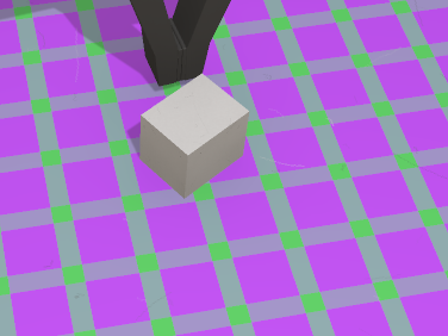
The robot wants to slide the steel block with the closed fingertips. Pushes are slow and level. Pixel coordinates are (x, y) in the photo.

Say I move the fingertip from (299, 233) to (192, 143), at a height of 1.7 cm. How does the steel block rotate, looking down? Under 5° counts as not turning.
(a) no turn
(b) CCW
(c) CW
c
